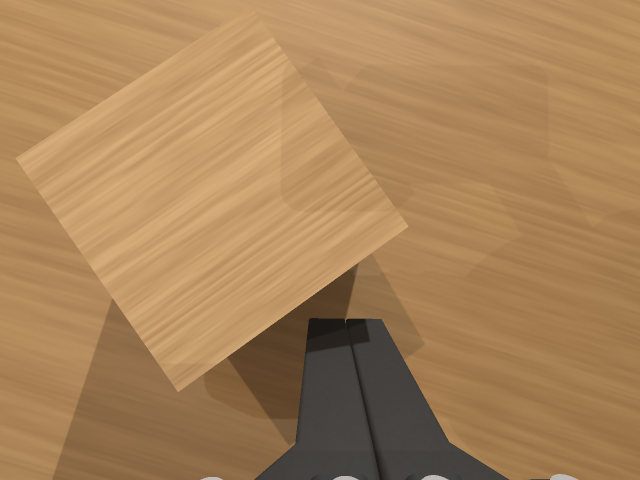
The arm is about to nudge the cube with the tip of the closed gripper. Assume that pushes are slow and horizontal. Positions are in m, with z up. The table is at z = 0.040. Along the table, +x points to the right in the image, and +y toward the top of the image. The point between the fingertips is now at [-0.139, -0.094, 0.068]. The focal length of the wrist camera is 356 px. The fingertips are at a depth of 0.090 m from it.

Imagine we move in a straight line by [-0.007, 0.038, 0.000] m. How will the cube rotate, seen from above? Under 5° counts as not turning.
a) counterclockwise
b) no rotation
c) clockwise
a

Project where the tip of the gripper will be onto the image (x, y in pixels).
[314, 209]

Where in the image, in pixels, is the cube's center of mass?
[240, 211]

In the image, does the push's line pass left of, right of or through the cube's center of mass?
Right of it

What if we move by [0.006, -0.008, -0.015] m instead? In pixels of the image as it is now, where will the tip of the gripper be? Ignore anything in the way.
[357, 373]

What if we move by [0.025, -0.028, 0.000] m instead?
[441, 471]

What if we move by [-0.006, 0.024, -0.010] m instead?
[318, 264]
